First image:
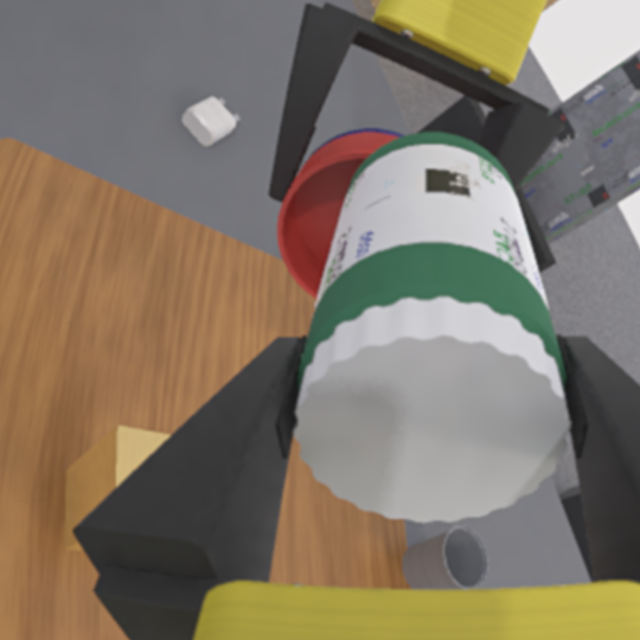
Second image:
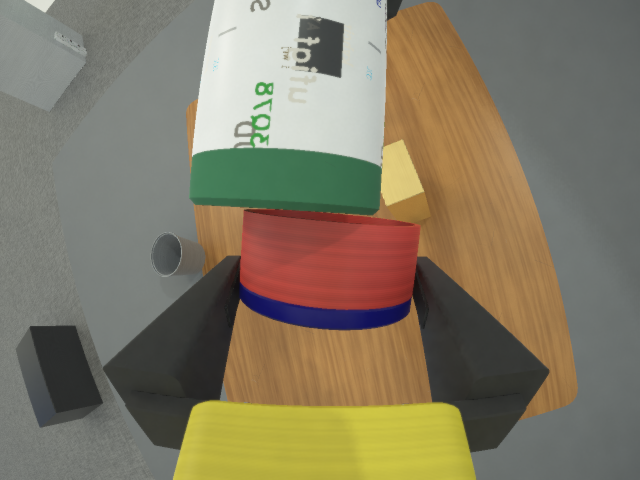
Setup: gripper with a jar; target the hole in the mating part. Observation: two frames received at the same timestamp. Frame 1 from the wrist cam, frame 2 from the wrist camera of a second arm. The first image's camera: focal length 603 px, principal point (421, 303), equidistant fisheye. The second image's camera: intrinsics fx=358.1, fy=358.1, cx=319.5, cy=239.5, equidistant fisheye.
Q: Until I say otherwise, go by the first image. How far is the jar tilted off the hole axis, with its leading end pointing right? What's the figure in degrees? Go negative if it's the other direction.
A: 0

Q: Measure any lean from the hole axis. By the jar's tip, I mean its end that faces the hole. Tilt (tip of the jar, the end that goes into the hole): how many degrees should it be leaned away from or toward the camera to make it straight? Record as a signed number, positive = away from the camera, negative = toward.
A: 2°

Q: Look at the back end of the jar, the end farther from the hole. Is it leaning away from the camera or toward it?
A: Away

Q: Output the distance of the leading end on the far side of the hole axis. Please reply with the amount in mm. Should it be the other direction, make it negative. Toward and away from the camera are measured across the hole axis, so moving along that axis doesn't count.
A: -14.9
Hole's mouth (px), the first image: (365, 239)
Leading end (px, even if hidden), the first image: (430, 211)
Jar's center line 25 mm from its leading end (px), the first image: (431, 245)
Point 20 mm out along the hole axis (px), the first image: (360, 265)
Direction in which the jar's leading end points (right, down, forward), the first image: [0.01, -0.57, 0.82]
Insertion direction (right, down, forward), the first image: [0.01, -0.53, 0.85]
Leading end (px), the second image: (283, 209)
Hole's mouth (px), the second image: (332, 216)
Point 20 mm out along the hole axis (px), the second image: (337, 163)
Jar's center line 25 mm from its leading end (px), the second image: (289, 132)
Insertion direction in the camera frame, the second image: [-0.08, 0.99, 0.11]
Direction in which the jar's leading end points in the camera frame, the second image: [-0.07, 0.99, 0.08]
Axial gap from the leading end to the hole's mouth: 1.8 mm
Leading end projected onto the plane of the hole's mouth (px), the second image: (283, 215)
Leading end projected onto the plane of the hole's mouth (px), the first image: (430, 209)

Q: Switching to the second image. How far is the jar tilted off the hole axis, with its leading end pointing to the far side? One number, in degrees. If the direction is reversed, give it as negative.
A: -2

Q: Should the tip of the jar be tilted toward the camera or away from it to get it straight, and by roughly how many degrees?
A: Away from the camera, 2°

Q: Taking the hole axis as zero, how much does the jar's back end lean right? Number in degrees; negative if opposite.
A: -1

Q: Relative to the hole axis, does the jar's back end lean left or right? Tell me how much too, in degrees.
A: 1 degree left
